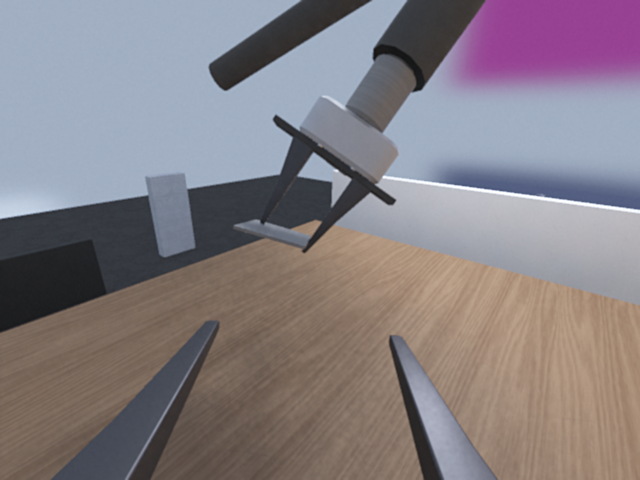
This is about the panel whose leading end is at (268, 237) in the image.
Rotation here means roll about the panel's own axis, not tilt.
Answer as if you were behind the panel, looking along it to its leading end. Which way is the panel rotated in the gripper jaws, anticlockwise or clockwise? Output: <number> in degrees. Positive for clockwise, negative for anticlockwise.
+19

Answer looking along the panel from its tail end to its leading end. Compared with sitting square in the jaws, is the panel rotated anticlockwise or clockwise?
clockwise

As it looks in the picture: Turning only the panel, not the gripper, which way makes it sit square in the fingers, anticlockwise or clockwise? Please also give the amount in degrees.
clockwise, 19 deg

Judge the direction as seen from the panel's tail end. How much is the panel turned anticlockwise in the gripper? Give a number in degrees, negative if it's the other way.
-19
